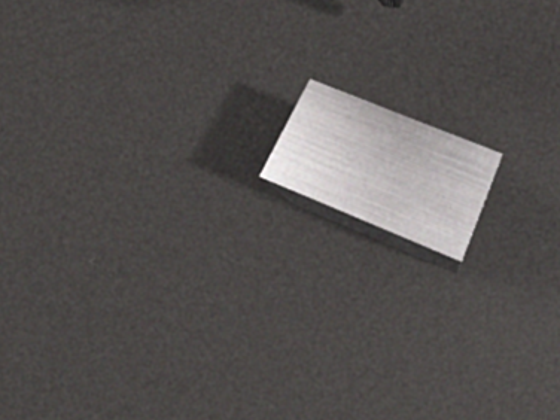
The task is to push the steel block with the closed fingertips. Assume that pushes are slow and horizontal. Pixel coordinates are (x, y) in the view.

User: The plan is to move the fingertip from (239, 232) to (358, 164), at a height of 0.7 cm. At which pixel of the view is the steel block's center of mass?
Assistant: (387, 181)

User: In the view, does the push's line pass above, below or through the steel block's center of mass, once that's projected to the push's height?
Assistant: Above it

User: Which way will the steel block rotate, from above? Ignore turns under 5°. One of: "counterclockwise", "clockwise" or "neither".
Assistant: clockwise
